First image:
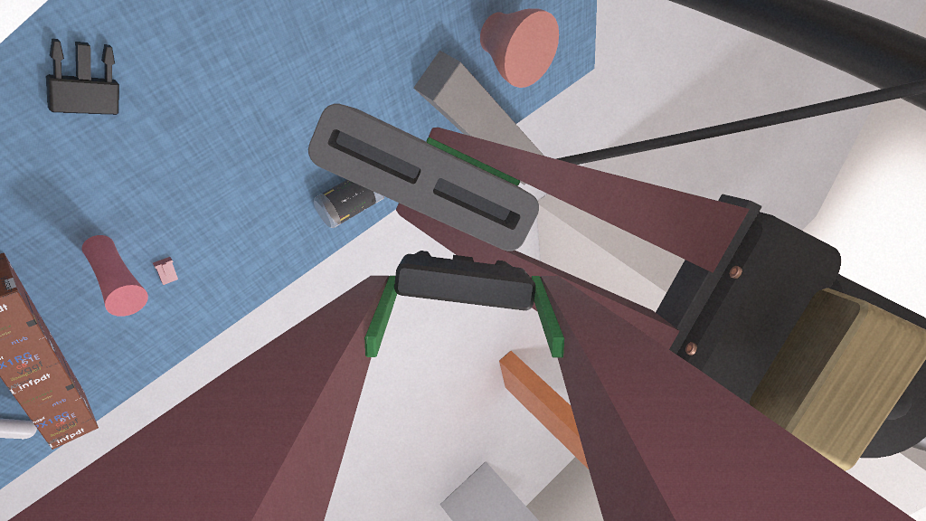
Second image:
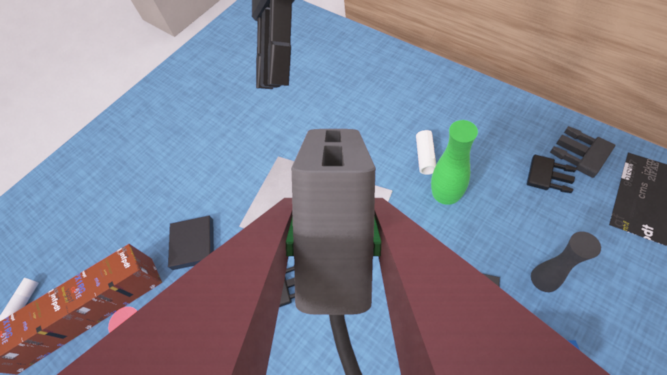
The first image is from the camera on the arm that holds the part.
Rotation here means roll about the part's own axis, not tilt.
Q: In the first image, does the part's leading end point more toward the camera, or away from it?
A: away

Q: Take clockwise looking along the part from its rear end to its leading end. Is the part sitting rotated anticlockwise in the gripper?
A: no
